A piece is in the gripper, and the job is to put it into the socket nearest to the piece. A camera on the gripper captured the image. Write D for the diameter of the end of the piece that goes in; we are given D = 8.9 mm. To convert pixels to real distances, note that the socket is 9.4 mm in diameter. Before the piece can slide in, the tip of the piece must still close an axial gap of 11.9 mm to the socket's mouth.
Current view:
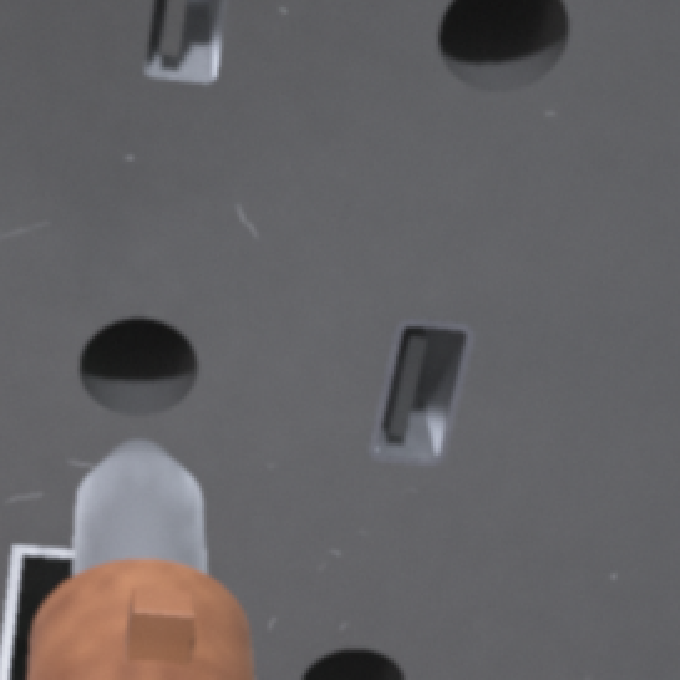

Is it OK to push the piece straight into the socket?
Yes. It's lined up and straight, so guide it straight in.
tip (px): [138, 464]
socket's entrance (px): [138, 367]
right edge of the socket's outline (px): [197, 366]
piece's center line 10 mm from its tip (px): [139, 560]
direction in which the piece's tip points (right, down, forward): [-0.01, -0.42, 0.91]
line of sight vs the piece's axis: 39 degrees
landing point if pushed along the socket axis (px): [137, 367]
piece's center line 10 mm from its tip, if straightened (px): [139, 560]
